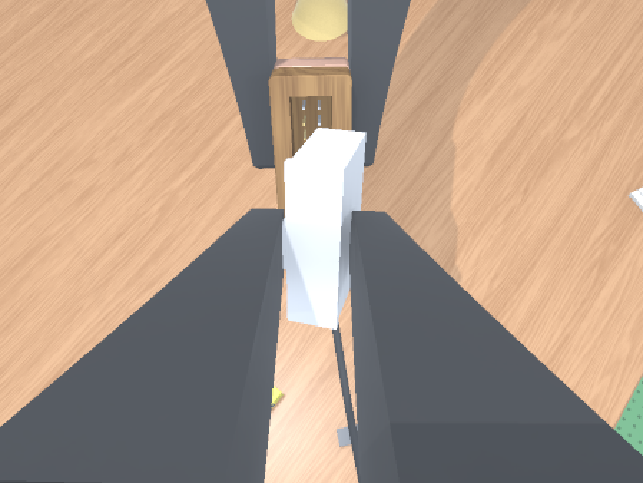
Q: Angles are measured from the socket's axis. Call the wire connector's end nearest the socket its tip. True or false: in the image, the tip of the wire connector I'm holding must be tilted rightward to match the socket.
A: False
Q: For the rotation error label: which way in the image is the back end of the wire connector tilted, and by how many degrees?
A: Left, 15°
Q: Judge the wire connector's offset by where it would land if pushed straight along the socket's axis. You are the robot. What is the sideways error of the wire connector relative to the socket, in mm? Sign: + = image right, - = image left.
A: +6.8 mm
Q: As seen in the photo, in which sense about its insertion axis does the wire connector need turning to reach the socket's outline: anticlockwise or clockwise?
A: anticlockwise
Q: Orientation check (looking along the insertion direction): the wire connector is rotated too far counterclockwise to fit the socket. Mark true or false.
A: False
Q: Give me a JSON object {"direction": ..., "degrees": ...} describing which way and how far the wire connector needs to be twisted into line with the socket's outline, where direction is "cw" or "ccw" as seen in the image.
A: {"direction": "ccw", "degrees": 2}
